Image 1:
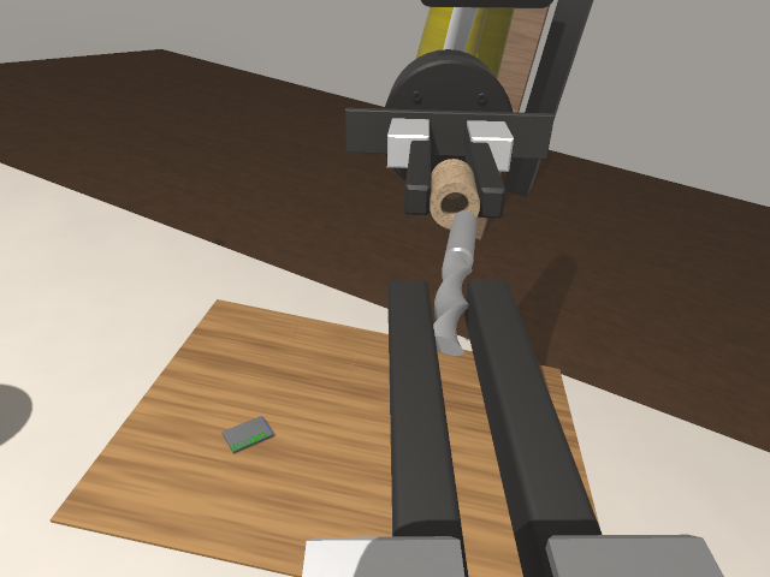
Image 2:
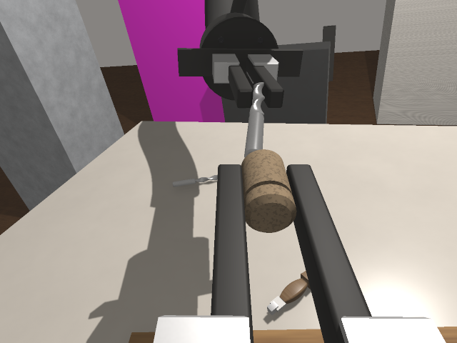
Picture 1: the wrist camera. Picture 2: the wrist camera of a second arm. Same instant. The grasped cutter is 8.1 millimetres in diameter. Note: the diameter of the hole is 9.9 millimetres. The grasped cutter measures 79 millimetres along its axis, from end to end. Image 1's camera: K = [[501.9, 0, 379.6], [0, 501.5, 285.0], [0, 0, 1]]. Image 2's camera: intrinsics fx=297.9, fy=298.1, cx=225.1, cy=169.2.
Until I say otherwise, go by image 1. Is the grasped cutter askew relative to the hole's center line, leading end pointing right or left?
Right
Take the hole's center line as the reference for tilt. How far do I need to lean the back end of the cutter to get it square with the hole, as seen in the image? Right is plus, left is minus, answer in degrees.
6°
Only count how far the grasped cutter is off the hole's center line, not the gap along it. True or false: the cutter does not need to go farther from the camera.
True
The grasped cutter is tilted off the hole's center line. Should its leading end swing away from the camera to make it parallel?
No
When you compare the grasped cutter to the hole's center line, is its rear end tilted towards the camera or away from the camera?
Towards
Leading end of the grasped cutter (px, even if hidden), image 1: (464, 221)
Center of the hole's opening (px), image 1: (454, 206)
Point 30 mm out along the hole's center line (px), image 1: (459, 243)
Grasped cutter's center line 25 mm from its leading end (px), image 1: (460, 247)
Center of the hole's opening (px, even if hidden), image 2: (262, 167)
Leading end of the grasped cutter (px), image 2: (253, 157)
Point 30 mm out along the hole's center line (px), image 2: (256, 133)
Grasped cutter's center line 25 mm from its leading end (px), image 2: (255, 128)
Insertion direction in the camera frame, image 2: [-0.01, 0.57, -0.82]
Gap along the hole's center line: 10.0 mm
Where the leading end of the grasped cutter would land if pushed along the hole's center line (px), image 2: (254, 170)
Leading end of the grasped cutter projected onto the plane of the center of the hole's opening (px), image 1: (463, 209)
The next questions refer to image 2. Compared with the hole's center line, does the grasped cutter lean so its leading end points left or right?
Left
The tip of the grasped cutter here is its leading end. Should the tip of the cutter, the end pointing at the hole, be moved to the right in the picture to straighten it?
Yes
